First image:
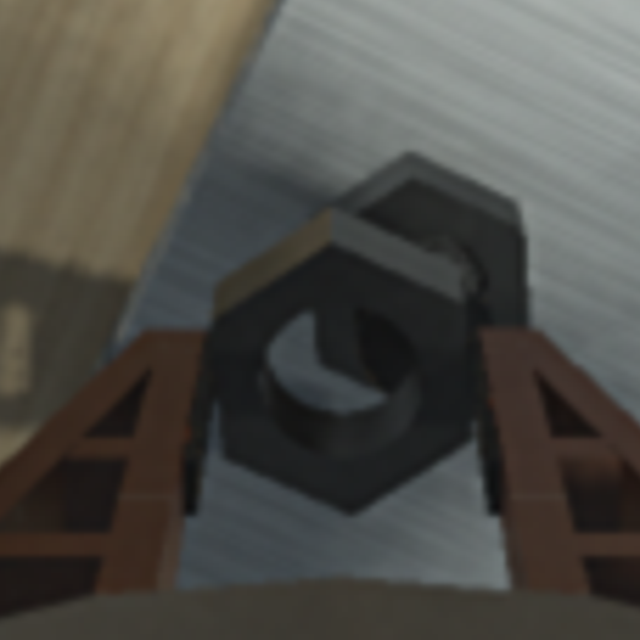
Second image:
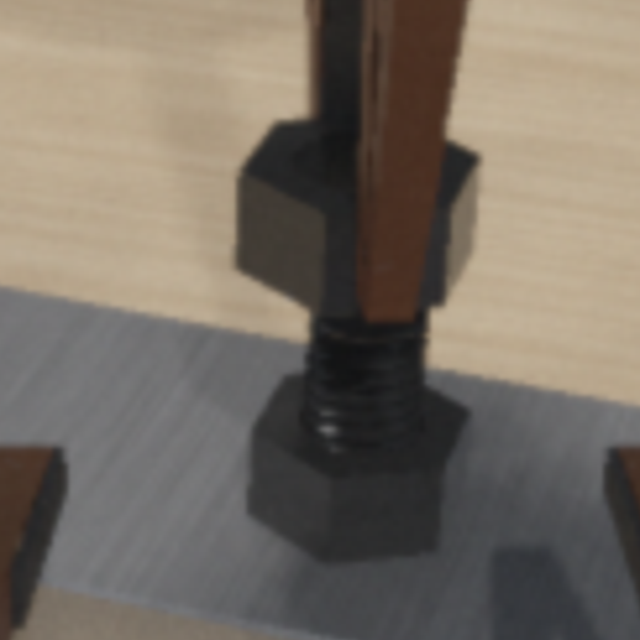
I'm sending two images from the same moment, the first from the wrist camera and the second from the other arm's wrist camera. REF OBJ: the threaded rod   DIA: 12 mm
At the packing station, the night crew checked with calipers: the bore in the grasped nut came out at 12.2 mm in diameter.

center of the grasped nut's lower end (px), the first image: (342, 339)
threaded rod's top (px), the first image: (425, 342)
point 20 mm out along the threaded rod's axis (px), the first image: (433, 425)
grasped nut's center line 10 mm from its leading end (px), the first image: (342, 381)
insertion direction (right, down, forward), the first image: [0.00, -0.26, 0.97]
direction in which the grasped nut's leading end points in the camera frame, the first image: [0.00, -0.26, 0.97]
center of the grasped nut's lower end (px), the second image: (355, 263)
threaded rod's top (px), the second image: (369, 306)
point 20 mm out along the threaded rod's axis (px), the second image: (381, 115)
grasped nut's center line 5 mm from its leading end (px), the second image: (358, 214)
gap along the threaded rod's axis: 8.6 mm
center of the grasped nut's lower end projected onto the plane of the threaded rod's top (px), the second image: (350, 345)
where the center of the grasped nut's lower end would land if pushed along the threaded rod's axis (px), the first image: (342, 307)

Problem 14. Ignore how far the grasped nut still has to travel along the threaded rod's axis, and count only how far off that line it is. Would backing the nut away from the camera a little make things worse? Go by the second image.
No

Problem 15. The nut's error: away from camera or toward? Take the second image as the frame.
Toward the camera.

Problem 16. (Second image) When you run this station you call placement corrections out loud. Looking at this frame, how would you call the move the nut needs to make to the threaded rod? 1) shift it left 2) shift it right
2

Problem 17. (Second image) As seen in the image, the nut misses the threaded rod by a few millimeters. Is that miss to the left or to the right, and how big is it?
To the left, 1.6 mm
